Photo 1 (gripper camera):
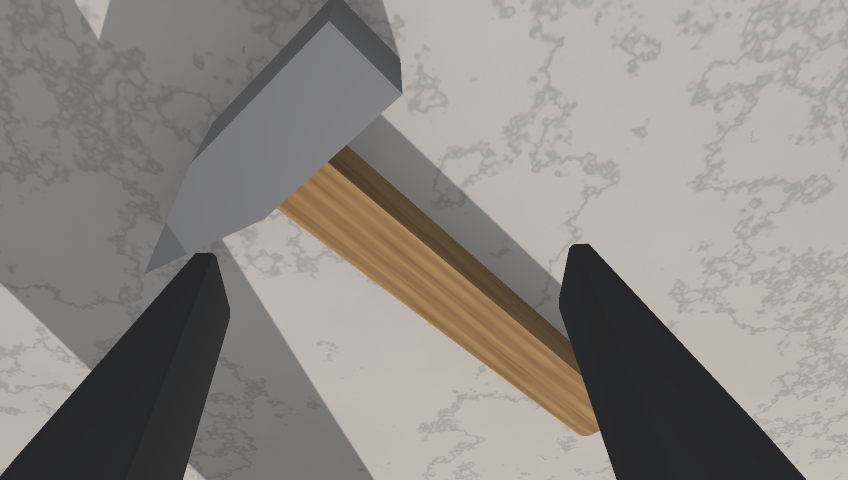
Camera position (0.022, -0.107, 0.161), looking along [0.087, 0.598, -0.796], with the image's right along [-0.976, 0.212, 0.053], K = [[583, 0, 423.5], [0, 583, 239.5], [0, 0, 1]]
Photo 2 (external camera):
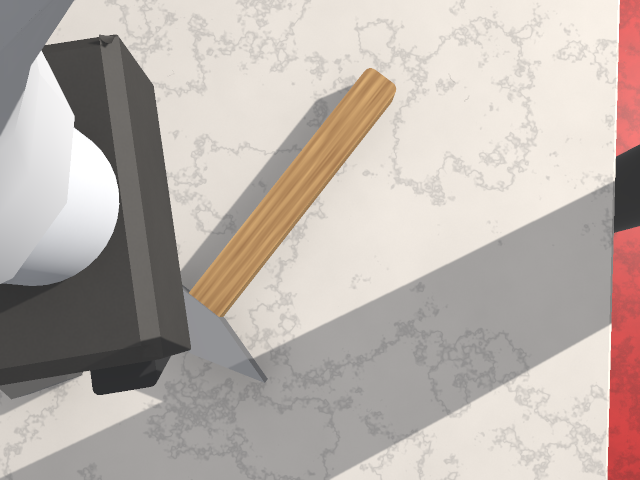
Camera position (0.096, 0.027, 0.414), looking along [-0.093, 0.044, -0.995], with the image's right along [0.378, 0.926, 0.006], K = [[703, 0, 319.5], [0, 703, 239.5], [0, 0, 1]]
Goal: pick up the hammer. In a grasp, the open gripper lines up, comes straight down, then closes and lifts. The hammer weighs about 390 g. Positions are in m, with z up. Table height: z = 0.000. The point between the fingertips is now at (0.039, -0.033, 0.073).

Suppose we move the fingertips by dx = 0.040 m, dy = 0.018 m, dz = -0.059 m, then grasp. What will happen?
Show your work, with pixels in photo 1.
Open fingertips: (167, 222) and (392, 217)
Their height above the table: 0.013 m
Way in: a finger hits the hammer at (152, 254).
Answer: A finger hits the hammer on the way in.
